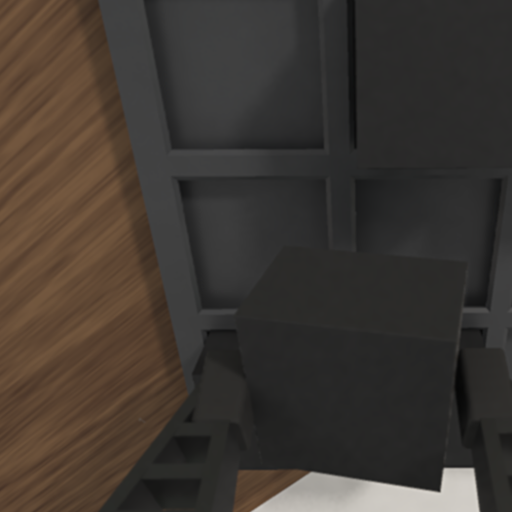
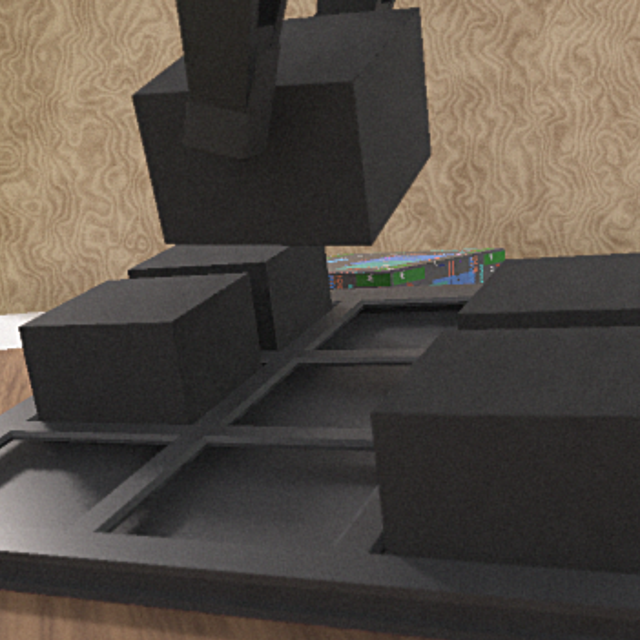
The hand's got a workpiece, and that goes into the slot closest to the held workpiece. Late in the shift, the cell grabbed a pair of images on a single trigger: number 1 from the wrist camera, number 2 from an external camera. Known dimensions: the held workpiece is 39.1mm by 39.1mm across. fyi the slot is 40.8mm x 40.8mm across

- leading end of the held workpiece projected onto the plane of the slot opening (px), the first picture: x=371, y=252
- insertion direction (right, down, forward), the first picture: [-0.01, -0.55, 0.84]
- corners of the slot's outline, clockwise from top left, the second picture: x=224, y=423, x=297, y=359, x=469, y=357, x=417, y=427
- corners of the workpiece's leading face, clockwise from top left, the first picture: x=284, y=245, x=468, y=261, x=452, y=403, x=299, y=382
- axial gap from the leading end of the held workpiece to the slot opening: 43.7 mm
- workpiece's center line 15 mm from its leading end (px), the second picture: x=290, y=121
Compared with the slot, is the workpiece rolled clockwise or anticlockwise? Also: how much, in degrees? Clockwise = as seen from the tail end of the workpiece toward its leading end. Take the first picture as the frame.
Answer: 0°
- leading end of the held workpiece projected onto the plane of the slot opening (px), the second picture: x=329, y=416
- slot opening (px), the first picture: x=425, y=249
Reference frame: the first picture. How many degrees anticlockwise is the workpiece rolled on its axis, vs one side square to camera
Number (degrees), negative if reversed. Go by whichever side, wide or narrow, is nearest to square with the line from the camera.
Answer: 16
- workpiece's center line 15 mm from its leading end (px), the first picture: x=359, y=370
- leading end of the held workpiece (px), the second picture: x=301, y=199
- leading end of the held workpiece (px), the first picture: x=374, y=329
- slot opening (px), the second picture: x=350, y=389
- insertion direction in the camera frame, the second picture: [0.16, 0.92, 0.35]
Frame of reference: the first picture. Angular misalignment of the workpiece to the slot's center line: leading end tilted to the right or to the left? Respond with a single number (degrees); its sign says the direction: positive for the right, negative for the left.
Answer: 13
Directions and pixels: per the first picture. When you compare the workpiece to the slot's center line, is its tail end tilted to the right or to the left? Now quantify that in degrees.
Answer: 13° left
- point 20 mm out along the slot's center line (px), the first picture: x=432, y=279
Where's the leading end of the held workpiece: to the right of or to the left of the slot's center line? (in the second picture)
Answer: left
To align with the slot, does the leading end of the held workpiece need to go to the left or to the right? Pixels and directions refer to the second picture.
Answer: right
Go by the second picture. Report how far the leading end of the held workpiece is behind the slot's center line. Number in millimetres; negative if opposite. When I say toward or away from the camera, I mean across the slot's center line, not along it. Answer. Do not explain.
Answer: -15.2
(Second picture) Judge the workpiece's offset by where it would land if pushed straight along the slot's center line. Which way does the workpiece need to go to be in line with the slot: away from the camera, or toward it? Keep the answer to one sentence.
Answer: It needs to go away from the camera.
